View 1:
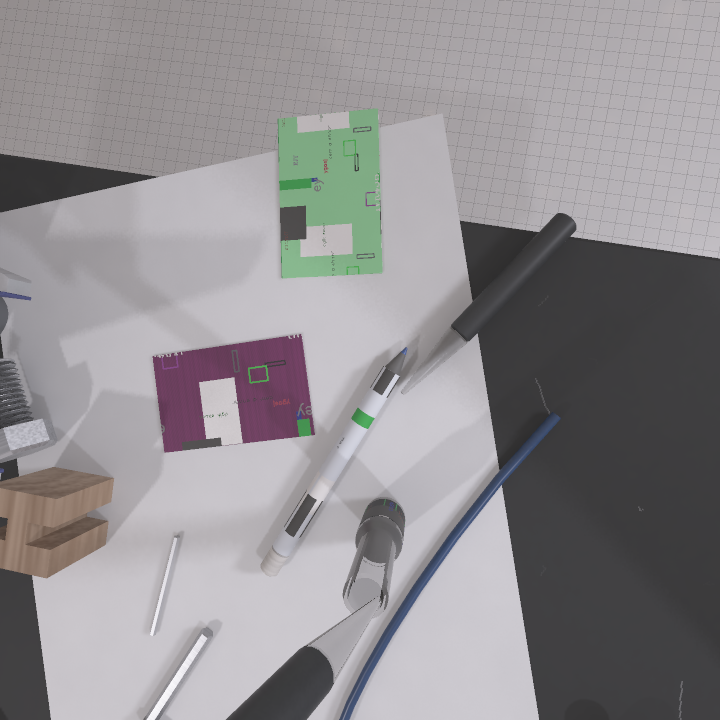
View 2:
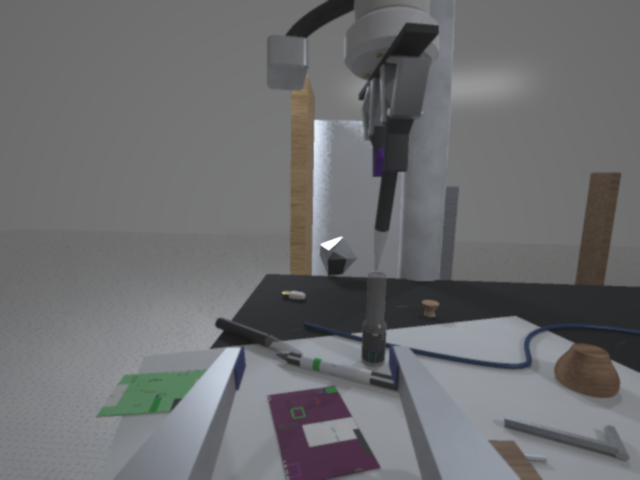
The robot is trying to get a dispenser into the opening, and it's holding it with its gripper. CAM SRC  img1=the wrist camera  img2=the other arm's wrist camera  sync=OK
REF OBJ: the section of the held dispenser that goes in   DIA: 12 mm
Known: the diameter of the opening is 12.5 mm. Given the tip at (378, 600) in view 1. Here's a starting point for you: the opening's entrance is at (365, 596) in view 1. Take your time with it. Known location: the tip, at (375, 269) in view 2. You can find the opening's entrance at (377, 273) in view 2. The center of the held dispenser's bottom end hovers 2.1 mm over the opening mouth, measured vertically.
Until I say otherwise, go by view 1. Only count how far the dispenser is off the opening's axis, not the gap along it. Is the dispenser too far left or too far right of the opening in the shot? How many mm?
Right, 5 mm
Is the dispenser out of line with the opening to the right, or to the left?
right
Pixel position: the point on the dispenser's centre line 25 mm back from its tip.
(343, 638)
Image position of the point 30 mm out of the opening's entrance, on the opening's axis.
(352, 649)
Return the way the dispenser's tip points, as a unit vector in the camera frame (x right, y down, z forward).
[0.45, 0.02, 0.89]
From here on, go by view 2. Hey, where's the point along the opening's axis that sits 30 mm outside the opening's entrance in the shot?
(378, 239)
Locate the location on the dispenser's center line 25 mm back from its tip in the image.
(379, 245)
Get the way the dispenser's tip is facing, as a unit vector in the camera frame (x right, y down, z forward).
[-0.05, 0.88, 0.47]
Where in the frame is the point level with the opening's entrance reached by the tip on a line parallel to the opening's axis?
(375, 272)
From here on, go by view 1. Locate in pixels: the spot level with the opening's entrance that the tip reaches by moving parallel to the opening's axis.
(378, 597)
